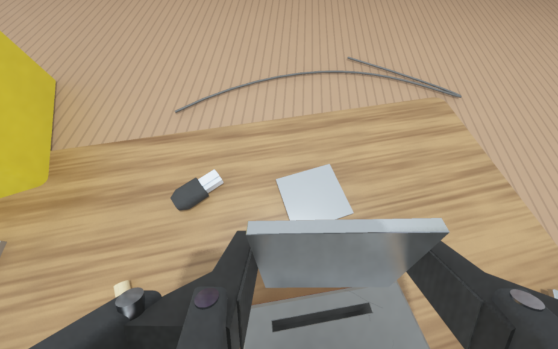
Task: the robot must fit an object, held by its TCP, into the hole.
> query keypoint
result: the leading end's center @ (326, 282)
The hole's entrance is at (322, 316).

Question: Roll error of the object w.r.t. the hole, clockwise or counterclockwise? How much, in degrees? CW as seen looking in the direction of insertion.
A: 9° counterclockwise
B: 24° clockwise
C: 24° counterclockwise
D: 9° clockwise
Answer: D

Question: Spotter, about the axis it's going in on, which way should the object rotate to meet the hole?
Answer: Counterclockwise

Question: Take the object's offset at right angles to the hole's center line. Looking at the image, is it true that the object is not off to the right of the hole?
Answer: Yes

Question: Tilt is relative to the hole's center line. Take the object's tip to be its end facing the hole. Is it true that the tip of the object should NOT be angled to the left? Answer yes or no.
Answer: no

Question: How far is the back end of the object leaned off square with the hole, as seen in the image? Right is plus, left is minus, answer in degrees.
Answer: -2°

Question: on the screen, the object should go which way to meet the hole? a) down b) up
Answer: a

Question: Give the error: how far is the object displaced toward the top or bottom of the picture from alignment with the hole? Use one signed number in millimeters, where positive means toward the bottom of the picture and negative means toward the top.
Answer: -6.9 mm
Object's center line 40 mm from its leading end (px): (340, 238)
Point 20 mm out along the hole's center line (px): (328, 307)
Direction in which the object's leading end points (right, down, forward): [0.04, 0.70, 0.72]

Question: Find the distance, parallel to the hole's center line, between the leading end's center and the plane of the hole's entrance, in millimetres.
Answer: Can't tell exactly when looking along the axis: about 24 to 38 mm. A look from the side would help.
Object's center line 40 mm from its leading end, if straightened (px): (345, 237)
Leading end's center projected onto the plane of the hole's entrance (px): (318, 300)
